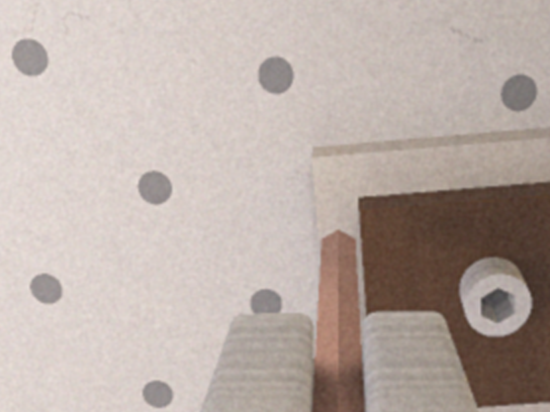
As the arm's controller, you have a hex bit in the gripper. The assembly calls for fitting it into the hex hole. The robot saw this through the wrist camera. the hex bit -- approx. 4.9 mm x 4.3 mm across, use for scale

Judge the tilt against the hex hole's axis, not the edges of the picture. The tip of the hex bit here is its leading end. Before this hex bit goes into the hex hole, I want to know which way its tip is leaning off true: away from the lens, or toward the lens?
Away from the lens
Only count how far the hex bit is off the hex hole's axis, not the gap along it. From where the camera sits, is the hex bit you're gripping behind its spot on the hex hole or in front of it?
In front
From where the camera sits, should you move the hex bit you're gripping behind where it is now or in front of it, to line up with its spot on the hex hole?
Behind
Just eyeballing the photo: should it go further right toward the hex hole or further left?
It should go further right.
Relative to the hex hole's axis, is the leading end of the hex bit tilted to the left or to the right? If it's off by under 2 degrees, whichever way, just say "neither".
neither
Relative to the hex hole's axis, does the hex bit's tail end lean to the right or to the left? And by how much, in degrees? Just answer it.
right, 1 degree
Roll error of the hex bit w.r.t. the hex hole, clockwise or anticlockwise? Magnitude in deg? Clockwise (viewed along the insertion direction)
clockwise, 4 degrees
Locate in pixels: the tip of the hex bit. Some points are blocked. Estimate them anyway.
[338, 247]
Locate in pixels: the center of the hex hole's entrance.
[498, 305]
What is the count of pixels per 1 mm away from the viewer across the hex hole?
6.7
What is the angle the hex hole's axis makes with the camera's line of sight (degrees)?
24 degrees
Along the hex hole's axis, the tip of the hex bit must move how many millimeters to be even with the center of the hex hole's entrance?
7.8 mm
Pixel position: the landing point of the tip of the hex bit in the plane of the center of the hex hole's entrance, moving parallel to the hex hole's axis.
[338, 228]
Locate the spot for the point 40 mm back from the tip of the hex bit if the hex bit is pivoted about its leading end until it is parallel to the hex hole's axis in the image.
[338, 390]
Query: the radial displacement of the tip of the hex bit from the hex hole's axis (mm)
24.6 mm
